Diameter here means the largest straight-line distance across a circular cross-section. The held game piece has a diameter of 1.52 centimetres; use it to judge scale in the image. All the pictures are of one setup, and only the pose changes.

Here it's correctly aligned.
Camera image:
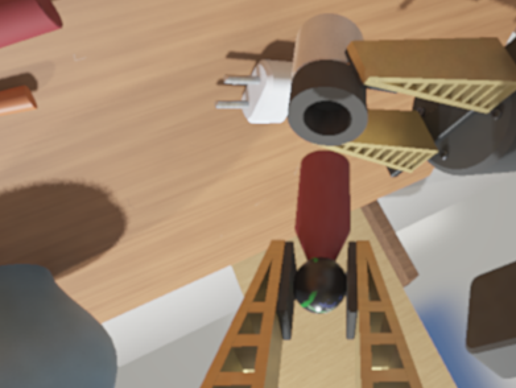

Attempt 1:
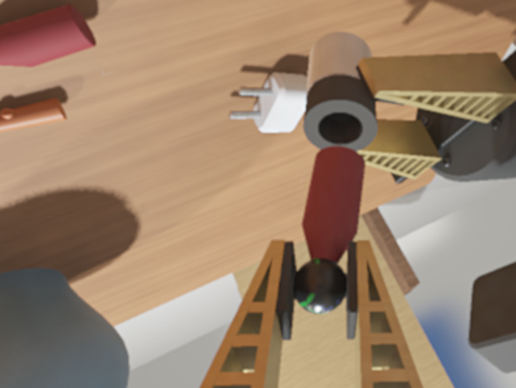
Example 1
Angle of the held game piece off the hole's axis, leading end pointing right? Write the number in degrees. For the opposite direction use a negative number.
7

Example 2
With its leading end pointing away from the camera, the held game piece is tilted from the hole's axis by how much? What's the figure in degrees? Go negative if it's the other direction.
-6

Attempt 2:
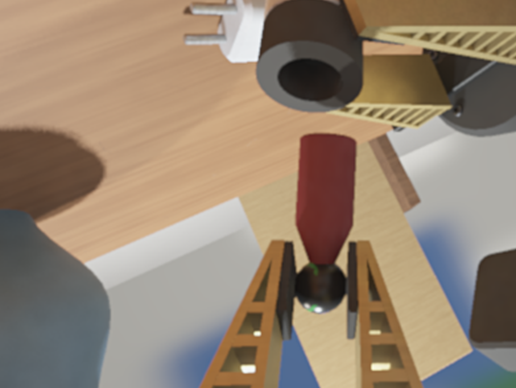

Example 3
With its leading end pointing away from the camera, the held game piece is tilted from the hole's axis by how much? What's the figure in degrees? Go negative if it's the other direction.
-19

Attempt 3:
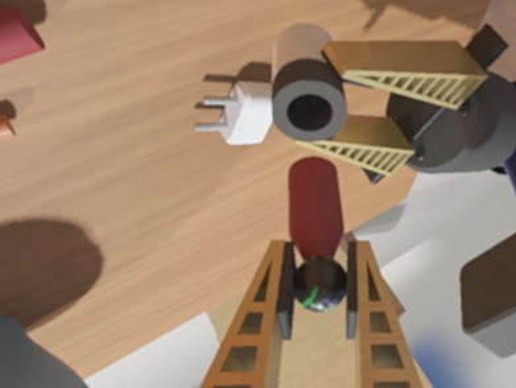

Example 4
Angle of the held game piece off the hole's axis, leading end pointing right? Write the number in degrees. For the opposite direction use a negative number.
0

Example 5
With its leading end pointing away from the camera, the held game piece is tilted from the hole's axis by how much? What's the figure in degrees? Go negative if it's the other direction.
0

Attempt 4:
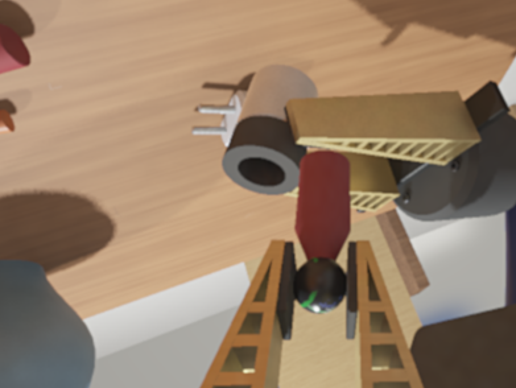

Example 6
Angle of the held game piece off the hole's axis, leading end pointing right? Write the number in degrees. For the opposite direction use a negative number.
-6
